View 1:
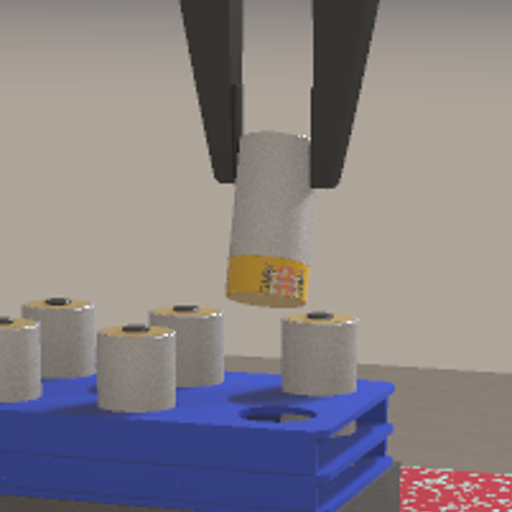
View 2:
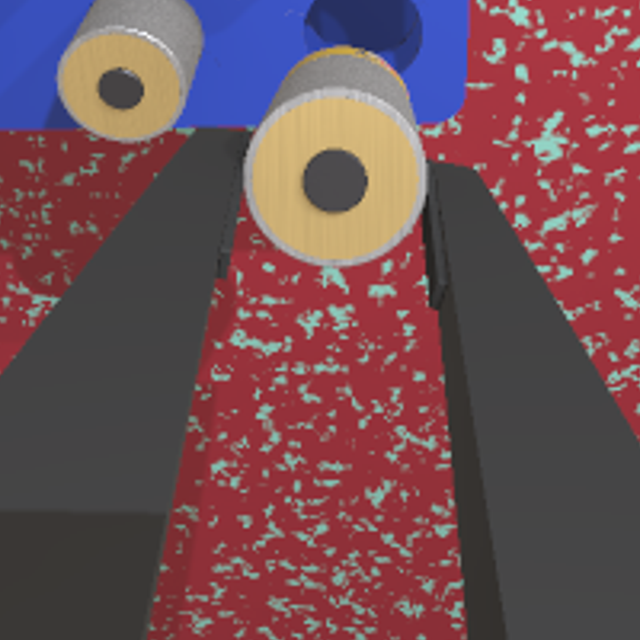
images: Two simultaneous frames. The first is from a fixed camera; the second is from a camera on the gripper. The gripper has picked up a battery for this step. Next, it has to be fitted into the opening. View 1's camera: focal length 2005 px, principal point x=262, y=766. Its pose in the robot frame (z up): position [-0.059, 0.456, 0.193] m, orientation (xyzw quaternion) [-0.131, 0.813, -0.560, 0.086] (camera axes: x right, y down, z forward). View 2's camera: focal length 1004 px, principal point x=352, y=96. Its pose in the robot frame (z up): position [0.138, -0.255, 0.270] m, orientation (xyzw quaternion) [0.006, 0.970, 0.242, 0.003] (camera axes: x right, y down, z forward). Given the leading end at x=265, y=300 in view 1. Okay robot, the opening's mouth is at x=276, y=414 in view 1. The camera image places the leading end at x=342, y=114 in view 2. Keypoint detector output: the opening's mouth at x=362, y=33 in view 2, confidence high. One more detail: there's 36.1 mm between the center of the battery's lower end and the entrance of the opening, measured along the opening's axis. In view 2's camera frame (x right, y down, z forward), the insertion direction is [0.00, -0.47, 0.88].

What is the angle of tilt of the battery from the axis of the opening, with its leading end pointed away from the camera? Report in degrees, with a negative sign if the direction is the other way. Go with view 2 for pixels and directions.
19
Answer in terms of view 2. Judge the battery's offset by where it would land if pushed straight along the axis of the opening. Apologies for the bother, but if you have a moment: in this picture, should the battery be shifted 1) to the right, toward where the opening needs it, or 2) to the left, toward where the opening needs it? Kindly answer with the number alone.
1
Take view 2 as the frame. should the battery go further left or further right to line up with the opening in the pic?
further right
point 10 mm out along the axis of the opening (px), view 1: x=276, y=383
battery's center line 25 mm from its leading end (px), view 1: x=273, y=221
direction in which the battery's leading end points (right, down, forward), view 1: [-0.10, 0.99, 0.06]
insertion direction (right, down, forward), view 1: [-0.01, 0.93, 0.36]
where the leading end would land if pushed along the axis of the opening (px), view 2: x=344, y=35
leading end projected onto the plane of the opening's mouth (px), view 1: x=264, y=413
